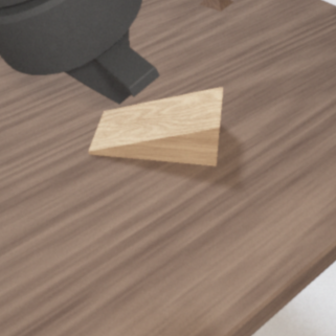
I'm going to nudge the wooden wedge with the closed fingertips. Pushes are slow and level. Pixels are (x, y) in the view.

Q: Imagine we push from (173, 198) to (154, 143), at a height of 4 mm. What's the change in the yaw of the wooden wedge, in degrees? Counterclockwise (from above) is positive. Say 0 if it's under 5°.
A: -24
